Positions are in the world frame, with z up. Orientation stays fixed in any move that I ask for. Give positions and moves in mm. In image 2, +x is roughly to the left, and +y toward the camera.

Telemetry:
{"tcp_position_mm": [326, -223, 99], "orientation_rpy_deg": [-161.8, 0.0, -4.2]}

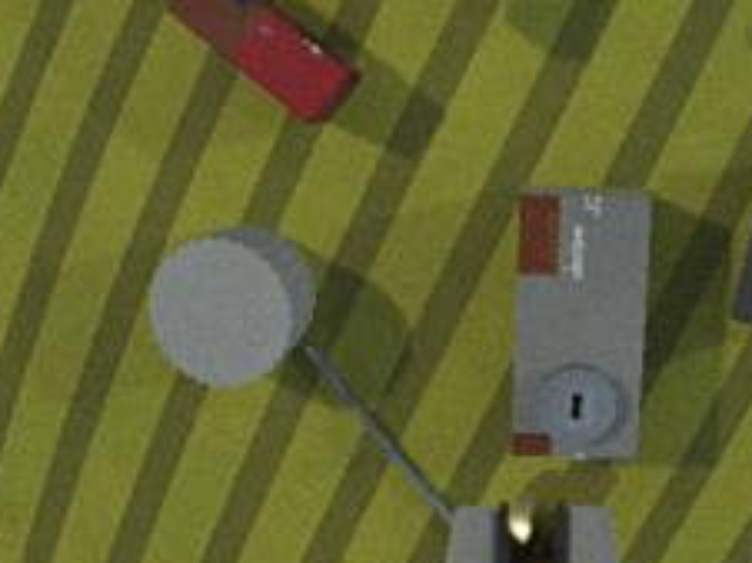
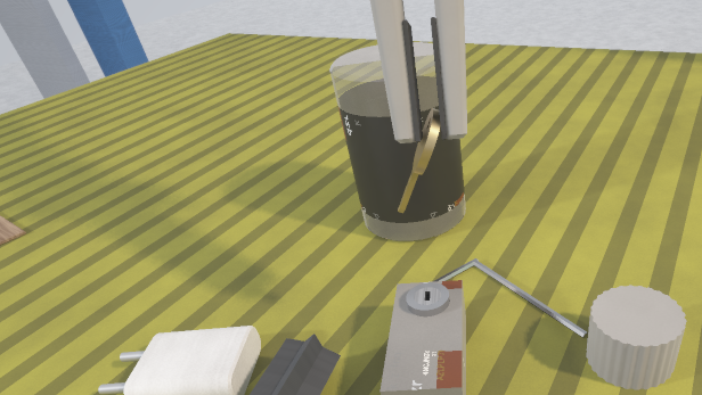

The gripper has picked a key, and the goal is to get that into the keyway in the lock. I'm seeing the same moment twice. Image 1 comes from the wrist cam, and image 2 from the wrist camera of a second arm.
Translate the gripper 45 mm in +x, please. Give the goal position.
[371, -223, 99]
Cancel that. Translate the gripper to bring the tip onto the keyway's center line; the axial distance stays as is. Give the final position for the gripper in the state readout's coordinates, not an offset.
[321, -223, 99]
